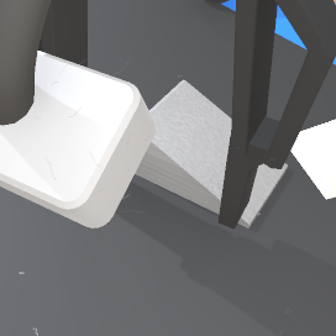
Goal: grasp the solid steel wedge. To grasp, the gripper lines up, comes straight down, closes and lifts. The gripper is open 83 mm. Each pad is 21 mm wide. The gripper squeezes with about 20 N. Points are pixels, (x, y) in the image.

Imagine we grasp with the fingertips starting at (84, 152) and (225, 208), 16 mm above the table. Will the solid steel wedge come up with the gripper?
No.
